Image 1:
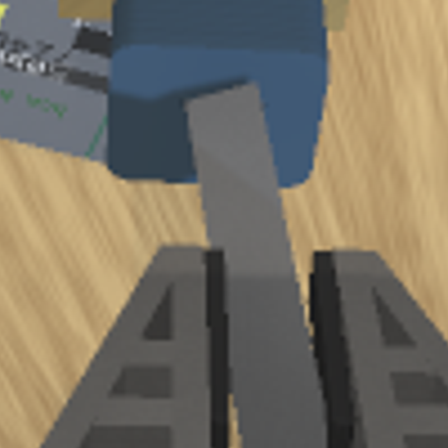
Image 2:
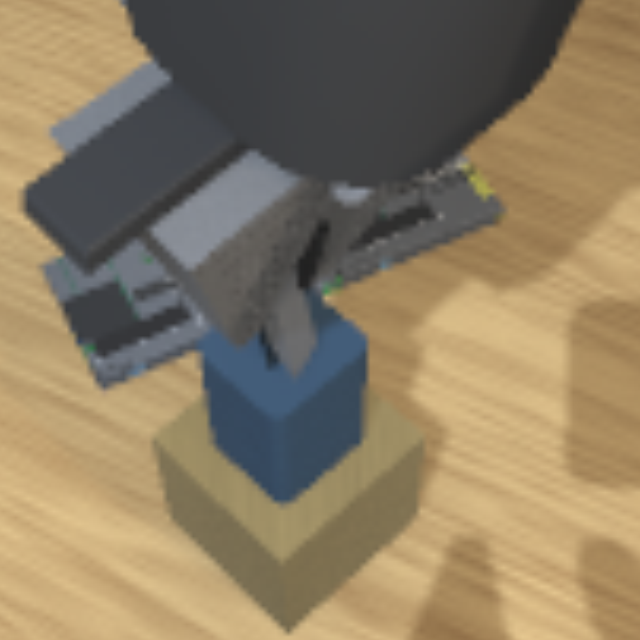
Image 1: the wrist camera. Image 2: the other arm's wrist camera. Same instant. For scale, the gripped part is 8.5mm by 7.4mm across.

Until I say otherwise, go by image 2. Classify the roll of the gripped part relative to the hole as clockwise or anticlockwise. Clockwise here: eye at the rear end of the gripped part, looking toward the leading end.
anticlockwise

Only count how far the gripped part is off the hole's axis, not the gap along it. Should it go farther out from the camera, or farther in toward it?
Farther out from the camera, 3.6 mm.

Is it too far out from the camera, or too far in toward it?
Too far in toward the camera, 3.6 mm.

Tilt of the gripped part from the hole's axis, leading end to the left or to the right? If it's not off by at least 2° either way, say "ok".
right

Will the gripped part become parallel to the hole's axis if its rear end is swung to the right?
yes
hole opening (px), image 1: [221, 121]
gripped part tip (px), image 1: [226, 104]
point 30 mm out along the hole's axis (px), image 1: [226, 338]
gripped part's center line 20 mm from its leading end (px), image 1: [252, 247]
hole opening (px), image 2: [278, 345]
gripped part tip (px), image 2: [294, 356]
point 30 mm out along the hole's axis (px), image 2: [272, 252]
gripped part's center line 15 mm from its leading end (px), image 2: [283, 317]
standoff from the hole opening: 1.6 mm
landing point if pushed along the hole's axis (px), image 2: [294, 361]
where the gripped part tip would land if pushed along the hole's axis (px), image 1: [225, 94]

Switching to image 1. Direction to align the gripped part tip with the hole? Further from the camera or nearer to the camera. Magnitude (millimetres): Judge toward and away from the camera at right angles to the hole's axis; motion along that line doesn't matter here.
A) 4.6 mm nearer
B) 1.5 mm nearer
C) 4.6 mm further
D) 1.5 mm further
C

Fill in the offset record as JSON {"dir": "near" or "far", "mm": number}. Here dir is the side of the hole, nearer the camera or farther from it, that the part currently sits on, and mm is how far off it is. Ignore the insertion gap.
{"dir": "near", "mm": 4.6}

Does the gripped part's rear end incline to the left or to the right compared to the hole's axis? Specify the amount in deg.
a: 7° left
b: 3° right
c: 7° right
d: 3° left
c

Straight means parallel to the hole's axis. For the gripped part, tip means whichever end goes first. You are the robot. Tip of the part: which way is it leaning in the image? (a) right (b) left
b
